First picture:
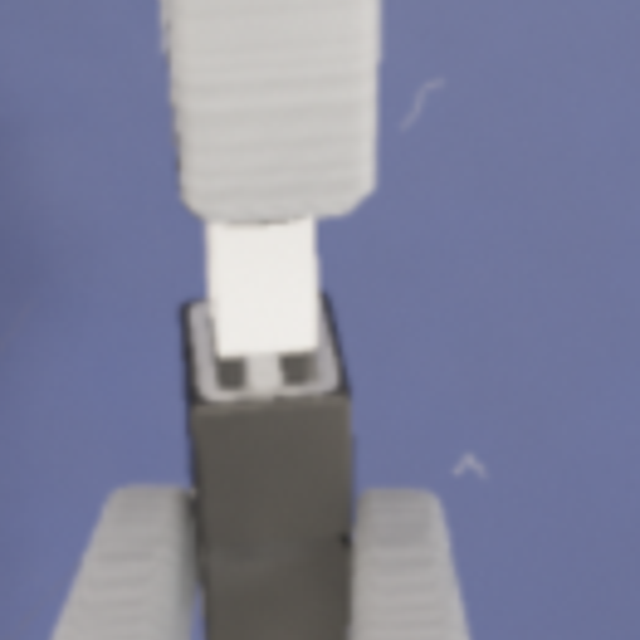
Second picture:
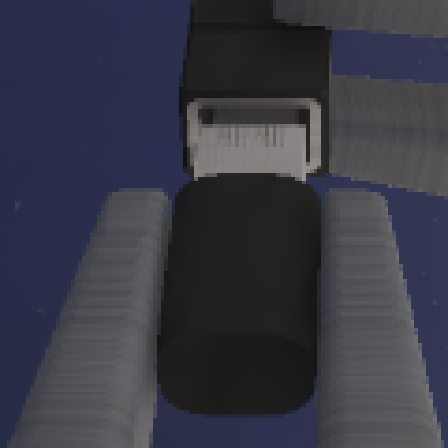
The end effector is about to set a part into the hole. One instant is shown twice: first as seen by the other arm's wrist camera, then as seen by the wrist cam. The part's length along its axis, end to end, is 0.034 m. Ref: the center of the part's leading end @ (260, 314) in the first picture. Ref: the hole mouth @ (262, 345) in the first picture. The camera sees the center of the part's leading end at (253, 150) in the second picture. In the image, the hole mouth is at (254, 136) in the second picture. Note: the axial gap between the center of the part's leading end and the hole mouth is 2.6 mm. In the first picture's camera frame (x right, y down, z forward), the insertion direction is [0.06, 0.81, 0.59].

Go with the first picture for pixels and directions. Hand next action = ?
It's lined up and straight, so push it straight in.
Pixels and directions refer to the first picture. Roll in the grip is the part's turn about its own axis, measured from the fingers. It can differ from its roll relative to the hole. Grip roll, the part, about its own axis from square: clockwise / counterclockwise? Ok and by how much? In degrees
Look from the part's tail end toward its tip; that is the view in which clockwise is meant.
0°
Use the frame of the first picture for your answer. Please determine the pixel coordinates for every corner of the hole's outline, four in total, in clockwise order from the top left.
(206, 309), (304, 301), (321, 384), (217, 392)
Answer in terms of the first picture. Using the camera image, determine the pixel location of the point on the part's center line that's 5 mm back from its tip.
(258, 250)
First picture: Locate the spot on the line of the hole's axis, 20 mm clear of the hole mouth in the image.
(251, 83)
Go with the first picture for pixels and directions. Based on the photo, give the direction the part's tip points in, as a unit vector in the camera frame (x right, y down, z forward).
[0.06, 0.81, 0.59]
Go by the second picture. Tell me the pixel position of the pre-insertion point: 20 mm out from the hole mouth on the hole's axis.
(244, 258)
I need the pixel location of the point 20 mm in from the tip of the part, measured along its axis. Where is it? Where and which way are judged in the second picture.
(243, 275)
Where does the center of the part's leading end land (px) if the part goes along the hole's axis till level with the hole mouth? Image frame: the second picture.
(254, 136)
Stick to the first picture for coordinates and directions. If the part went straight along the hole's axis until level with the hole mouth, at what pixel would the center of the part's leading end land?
(262, 345)
